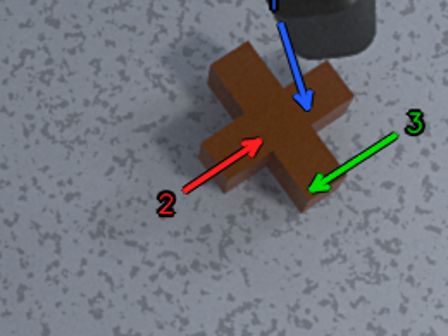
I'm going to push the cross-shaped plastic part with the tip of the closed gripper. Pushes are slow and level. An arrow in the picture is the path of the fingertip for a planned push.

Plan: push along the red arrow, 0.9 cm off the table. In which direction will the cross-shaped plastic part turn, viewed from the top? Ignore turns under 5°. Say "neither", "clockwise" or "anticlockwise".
neither
